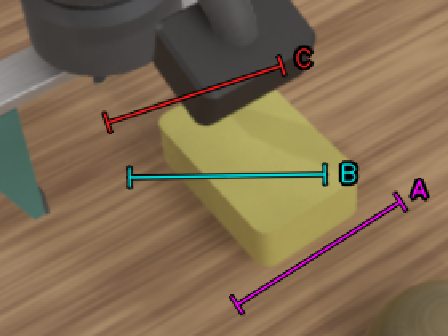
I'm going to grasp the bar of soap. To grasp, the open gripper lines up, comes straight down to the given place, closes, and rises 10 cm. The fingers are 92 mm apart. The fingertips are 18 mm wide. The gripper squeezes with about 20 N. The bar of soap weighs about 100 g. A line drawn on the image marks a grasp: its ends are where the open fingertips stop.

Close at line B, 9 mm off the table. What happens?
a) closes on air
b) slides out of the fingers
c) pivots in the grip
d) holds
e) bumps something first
e
